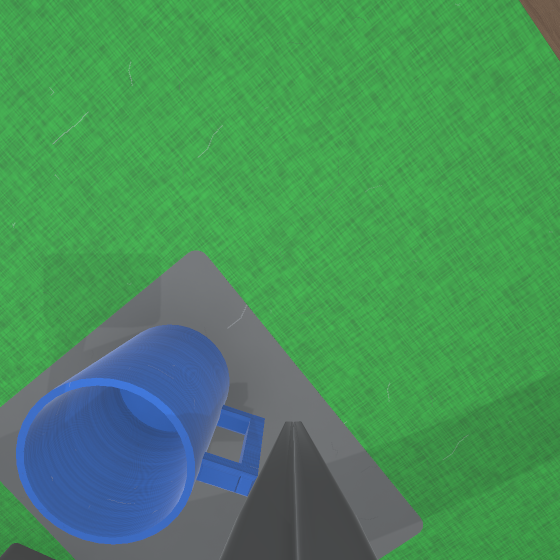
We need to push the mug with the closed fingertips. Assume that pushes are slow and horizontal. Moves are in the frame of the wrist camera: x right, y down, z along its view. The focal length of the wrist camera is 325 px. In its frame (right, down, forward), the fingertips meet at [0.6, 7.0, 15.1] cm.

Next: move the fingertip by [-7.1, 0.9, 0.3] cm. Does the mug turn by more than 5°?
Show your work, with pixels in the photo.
The push goes from [293, 431] to [144, 447].
In the photo, it goes mostly left.
The center of mass is at [161, 409]. Projected to the push's height, it's at [130, 451].
The push's line passes through the center of mass.
Pushing left, through the center of mass, slides it with almost no turn.
Answer: No

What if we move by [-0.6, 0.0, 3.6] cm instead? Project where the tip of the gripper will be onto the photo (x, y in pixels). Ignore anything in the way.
[280, 402]

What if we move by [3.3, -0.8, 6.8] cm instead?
[338, 372]
